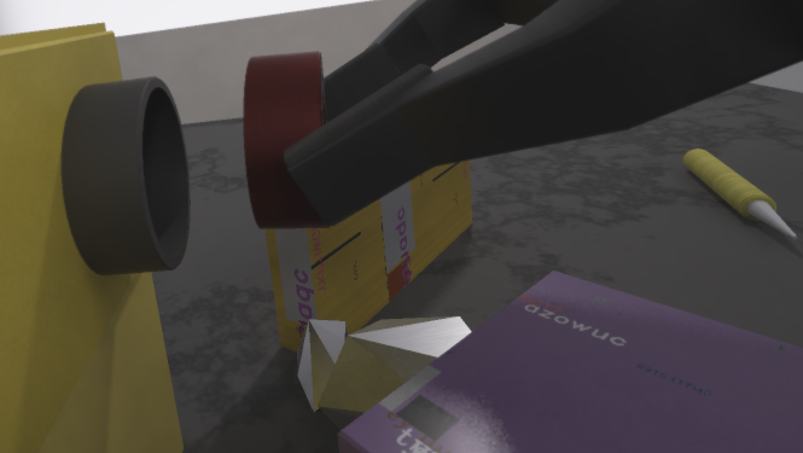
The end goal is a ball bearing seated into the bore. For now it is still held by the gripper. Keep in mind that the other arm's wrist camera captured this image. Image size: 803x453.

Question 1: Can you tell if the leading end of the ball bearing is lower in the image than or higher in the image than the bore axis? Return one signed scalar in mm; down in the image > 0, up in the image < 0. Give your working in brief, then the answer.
Leading end at [258, 141], bore at [168, 171]
Gap along the axis ≈ 21.6 mm
Pushed straight in, it lands at [165, 152]
Its miss has a component of 19.1 px up in the image
Scale that way ≈ 4.36 px/mm
Offset = 19.1 / 4.36 = 4.4 mm
So: -4.4
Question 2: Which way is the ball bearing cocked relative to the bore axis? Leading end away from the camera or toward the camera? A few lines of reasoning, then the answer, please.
If it were straight, the ball bearing would be seen about 85° from end-on
It's seen about 81° from end-on
Its rear end leans 85 - 81 = 4° toward the camera, so its leading end points away from the camera
So: away
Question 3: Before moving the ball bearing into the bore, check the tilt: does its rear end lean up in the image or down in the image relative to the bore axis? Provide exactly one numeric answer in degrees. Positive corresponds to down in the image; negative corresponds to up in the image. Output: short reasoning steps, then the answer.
Leading end at [258, 141]
10 mm back along its center line: [303, 139]
If it were straight, that would be at [303, 136]
The difference has a component of 2.9 px down in the image
At about 4.54 px/mm, that's 2.9 / 4.54 = 0.6 mm
Its rear end leans asin(0.6 / 10) = 3° that way, so its leading end points up in the image
So: 3
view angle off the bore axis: 76°
